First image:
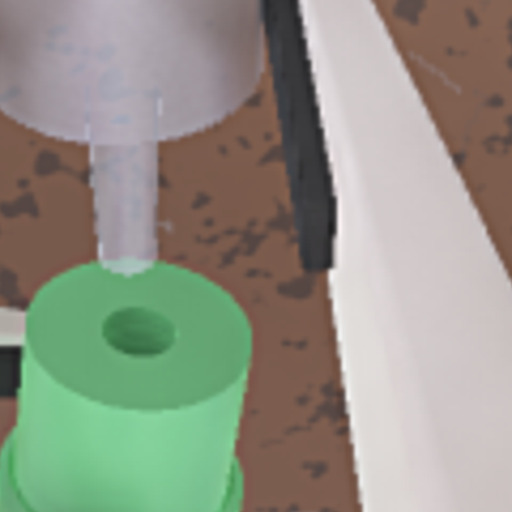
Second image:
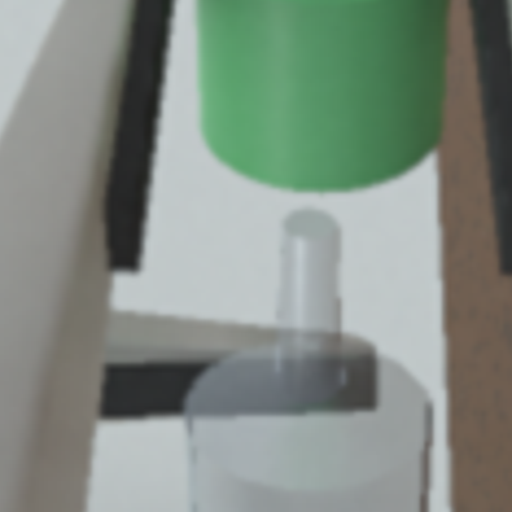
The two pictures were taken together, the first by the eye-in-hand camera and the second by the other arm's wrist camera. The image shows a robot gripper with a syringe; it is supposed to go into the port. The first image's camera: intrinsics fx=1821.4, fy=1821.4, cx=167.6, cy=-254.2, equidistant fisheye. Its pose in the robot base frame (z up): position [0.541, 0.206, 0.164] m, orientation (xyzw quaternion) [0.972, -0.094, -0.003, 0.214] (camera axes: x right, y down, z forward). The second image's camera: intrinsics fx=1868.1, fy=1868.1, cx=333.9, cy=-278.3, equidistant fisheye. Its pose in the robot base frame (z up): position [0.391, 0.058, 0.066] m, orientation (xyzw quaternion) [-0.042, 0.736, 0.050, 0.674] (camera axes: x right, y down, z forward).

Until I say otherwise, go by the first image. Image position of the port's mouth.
(139, 331)
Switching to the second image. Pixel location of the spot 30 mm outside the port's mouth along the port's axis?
(319, 400)
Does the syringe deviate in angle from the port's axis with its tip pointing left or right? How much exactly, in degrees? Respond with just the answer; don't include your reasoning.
0 degrees
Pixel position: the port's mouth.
(321, 118)
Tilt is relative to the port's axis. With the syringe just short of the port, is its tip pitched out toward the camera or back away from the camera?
Back away from the camera
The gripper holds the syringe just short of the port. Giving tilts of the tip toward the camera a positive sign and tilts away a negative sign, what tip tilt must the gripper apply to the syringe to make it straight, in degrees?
+7°
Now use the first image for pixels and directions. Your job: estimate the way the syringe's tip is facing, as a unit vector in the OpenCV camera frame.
[0.01, 0.91, 0.42]
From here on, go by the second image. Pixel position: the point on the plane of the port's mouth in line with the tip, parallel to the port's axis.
(309, 132)
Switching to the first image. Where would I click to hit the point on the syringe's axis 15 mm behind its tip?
(122, 100)
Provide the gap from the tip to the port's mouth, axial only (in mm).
8.8
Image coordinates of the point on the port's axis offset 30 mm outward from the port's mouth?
(178, 23)
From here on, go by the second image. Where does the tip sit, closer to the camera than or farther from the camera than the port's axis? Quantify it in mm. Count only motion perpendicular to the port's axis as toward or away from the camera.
1.8 mm closer
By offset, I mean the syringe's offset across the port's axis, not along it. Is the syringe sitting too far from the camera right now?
No
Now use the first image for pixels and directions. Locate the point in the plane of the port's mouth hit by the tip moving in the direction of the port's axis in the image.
(117, 338)
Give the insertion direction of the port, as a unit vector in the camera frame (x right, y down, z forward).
[-0.10, 0.91, 0.40]
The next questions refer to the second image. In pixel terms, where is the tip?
(309, 223)
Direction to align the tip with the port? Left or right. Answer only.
right
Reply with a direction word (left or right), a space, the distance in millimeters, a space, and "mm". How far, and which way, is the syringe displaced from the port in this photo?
left 0.9 mm
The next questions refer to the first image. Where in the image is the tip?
(127, 256)
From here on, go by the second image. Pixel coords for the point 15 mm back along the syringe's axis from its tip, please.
(309, 377)
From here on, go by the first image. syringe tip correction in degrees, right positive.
-7
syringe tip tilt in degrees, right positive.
7
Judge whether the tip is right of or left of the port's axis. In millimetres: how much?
1.7 mm left
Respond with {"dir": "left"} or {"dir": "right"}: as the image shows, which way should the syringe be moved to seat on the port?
{"dir": "right"}
